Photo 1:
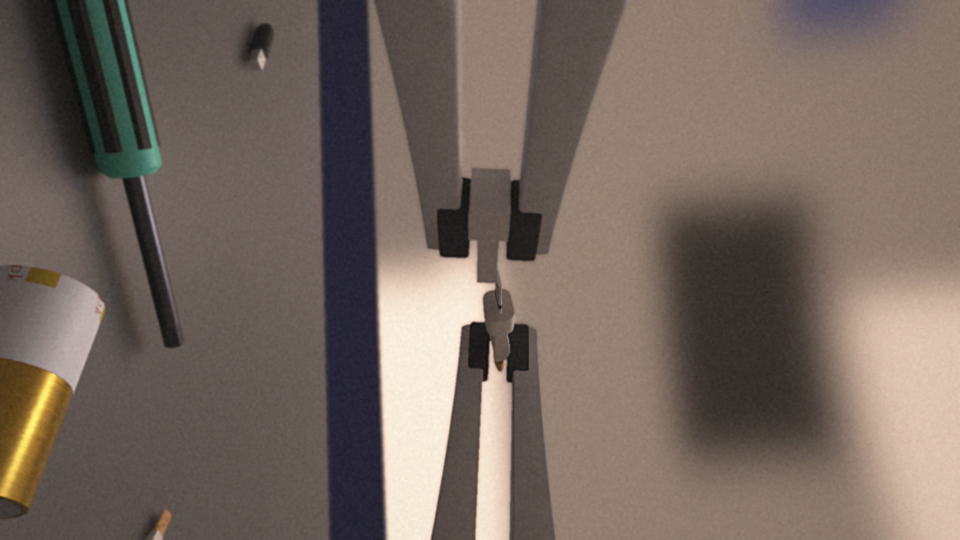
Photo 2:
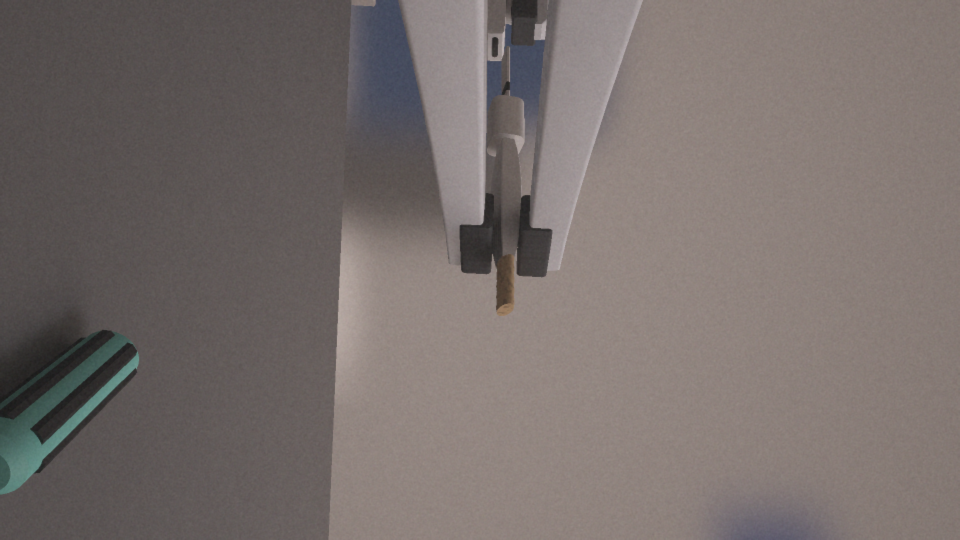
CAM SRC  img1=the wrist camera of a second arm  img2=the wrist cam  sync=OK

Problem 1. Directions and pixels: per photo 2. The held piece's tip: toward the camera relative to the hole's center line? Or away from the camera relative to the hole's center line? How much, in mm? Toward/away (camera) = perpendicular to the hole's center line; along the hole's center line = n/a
0.5 mm toward

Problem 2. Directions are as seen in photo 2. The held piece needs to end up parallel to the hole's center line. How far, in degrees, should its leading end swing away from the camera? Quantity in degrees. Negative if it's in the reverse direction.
9

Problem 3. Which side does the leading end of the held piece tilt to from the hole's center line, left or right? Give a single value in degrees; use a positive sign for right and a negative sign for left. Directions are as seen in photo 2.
-2

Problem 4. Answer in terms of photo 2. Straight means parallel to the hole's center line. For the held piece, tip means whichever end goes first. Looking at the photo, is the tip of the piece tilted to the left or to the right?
To the left.

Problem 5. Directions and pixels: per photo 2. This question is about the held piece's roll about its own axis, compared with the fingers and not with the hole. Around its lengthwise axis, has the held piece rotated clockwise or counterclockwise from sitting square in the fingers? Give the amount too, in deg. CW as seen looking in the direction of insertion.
14° clockwise

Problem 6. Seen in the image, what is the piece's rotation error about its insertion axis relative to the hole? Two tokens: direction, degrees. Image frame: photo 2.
clockwise 13

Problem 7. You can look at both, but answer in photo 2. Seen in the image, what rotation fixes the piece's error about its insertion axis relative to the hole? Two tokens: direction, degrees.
anticlockwise 13

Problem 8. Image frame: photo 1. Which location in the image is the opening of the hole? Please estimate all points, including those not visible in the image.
(486, 268)

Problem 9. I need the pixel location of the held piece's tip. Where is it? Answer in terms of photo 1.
(498, 277)

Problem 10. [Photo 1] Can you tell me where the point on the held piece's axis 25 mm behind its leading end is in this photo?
(498, 319)

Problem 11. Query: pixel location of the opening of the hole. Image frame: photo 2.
(494, 47)

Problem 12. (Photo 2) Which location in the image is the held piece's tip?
(505, 53)

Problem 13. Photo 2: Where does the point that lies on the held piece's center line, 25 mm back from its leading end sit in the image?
(505, 146)

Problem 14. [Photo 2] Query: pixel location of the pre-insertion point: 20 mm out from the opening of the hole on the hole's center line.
(490, 108)

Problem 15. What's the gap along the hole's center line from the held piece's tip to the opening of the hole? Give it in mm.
2.6 mm

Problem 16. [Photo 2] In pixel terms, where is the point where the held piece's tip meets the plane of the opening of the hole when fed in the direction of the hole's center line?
(505, 45)

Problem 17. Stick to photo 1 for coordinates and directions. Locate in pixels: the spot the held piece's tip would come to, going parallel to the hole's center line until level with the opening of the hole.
(498, 270)
